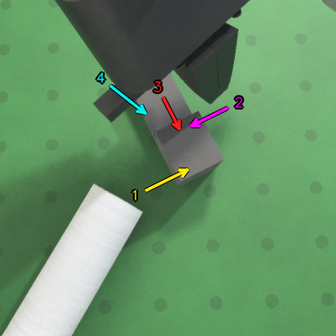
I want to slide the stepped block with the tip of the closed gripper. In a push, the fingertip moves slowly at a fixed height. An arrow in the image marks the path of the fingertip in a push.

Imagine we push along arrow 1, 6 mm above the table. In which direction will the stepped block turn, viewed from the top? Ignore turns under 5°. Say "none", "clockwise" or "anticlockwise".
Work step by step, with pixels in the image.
The push goes from (146, 190) to (187, 170).
In the image, it goes mostly right.
The center of mass is at (177, 134).
The push's line passes below the center of mass.
Pushing right, below the center of mass, turns it counterclockwise.
Answer: anticlockwise
